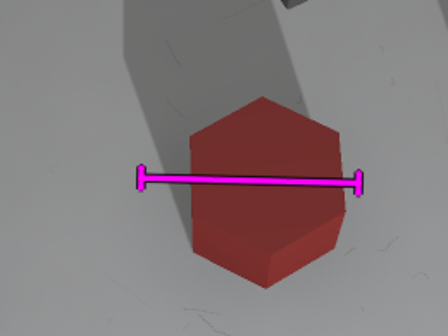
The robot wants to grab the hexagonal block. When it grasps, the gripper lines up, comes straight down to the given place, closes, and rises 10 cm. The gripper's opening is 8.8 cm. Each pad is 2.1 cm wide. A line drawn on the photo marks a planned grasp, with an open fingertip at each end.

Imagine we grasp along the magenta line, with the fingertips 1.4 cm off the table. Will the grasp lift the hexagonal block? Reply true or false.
true
